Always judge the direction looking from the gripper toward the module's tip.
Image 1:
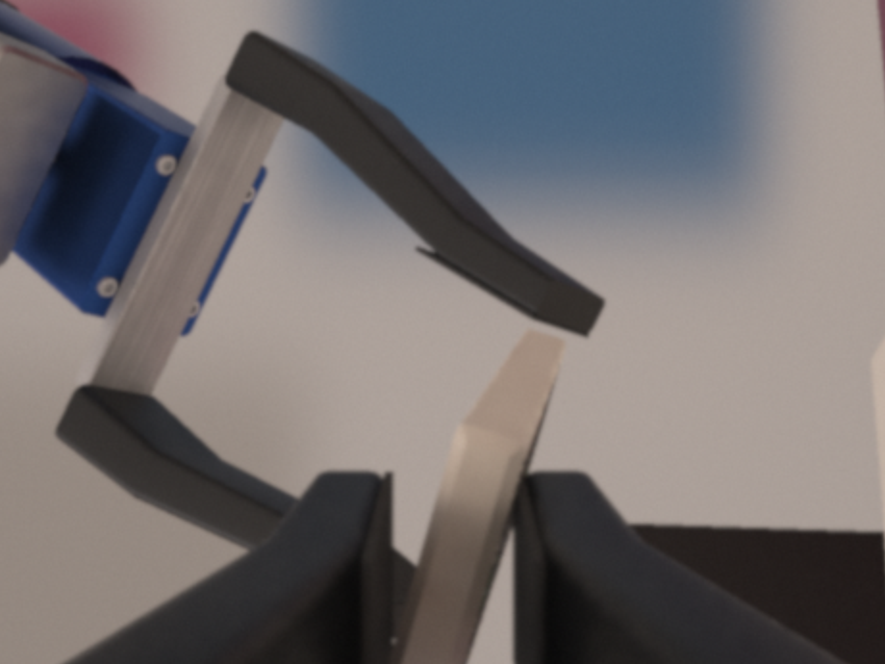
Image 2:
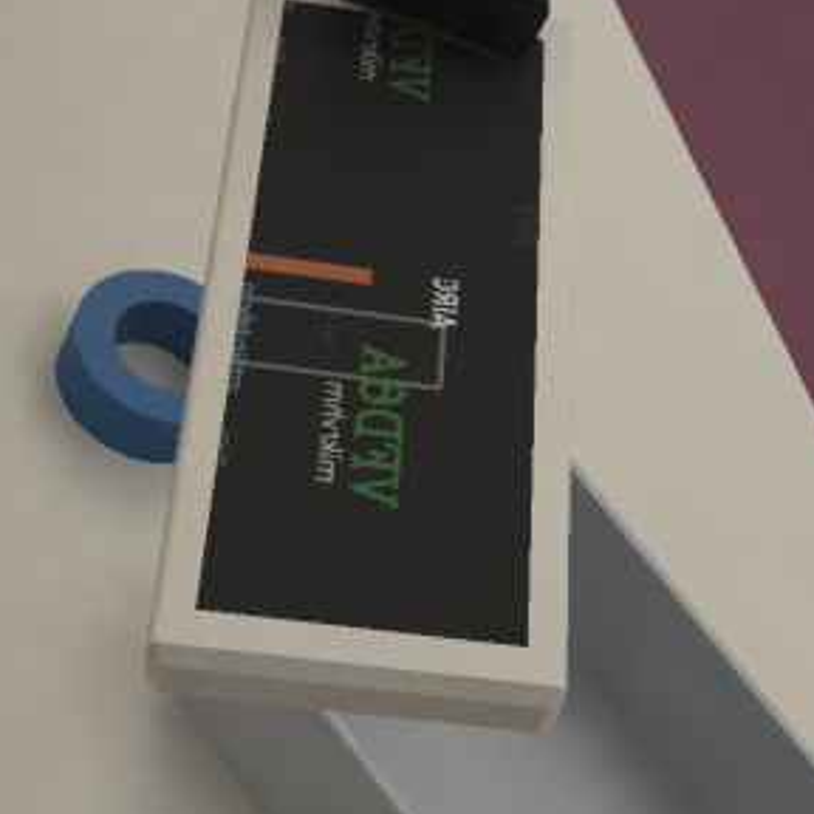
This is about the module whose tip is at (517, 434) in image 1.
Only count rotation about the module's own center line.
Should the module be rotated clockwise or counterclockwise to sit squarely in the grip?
Counterclockwise
